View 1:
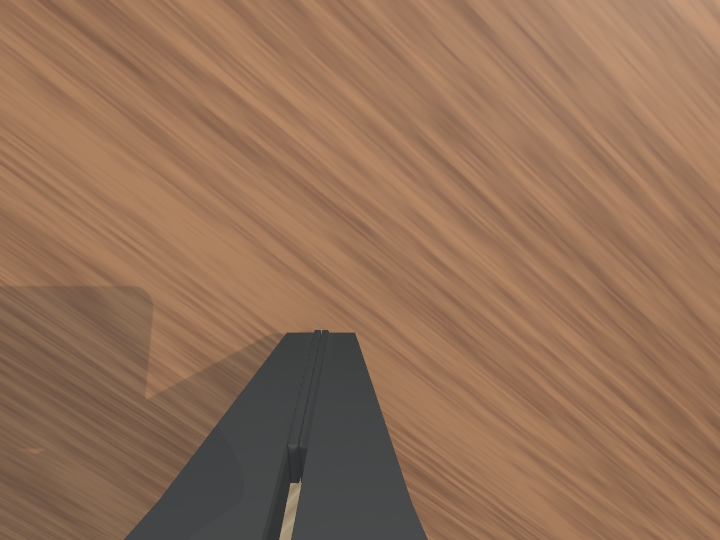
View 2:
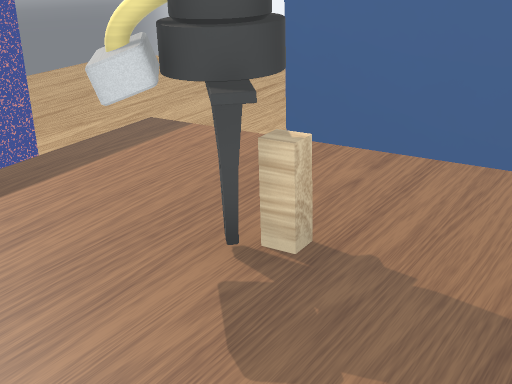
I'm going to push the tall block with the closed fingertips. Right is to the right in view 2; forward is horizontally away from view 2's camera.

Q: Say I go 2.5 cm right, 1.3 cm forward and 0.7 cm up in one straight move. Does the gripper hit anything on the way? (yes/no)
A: yes
